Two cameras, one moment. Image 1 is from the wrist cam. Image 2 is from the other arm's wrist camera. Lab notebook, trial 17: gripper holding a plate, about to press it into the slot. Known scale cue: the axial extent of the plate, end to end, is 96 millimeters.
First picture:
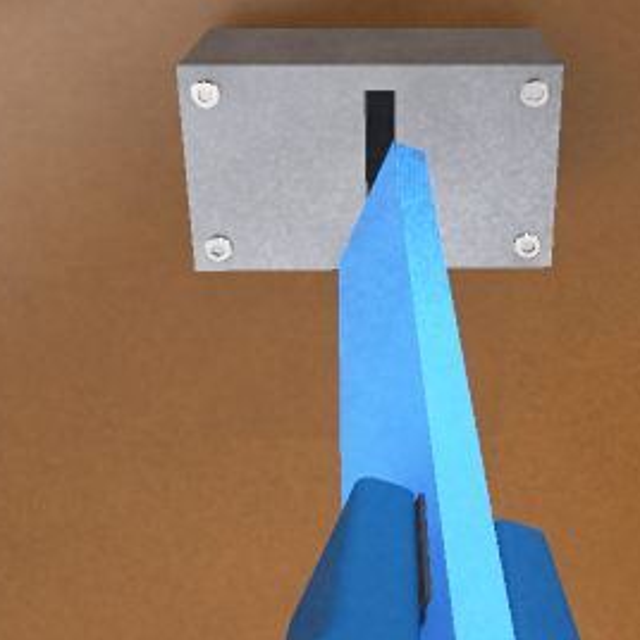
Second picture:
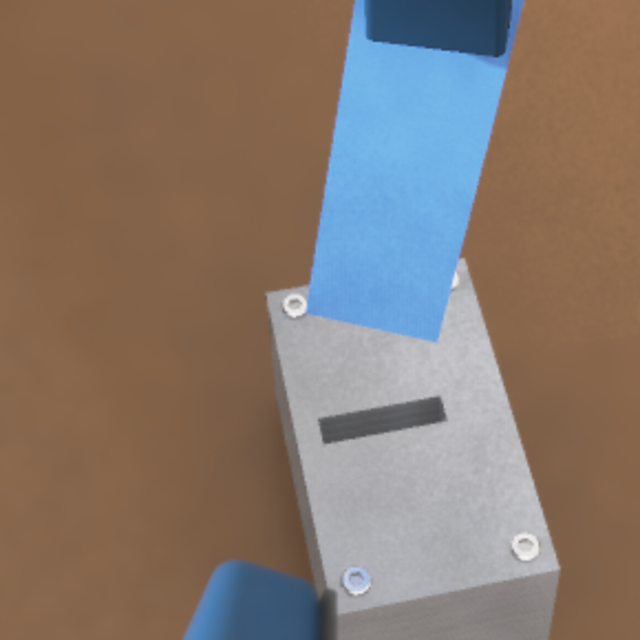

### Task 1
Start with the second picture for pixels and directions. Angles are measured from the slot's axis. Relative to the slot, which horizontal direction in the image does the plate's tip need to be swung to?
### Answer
Right

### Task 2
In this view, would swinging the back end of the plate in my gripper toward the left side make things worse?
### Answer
No

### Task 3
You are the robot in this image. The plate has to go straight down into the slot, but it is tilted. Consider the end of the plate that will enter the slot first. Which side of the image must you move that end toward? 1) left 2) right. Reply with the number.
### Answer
2

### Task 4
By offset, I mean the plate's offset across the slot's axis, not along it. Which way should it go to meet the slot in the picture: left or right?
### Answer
Right

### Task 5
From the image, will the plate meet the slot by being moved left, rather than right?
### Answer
No

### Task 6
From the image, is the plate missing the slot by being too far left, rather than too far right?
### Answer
Yes

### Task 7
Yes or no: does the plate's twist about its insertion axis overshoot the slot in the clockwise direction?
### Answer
Yes

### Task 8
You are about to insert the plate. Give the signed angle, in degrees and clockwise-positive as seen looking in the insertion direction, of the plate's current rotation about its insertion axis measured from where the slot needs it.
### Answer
+22°

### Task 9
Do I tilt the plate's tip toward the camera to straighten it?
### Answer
No.
